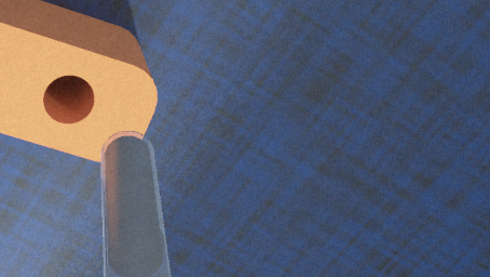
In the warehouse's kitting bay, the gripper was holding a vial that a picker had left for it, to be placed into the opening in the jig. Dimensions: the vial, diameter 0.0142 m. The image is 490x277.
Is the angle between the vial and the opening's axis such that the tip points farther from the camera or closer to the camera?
closer
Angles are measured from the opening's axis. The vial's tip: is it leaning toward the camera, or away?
toward
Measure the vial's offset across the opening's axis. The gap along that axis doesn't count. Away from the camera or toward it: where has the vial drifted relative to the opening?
Away from it
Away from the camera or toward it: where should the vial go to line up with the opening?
Toward it
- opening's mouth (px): (68, 99)
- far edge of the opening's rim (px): (73, 123)
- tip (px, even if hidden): (126, 152)
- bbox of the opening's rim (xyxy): [43, 75, 94, 123]
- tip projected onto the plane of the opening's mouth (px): (115, 107)
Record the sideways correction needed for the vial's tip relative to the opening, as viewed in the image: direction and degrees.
Left, 5°
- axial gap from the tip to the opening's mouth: 31.7 mm
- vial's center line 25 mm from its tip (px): (131, 203)
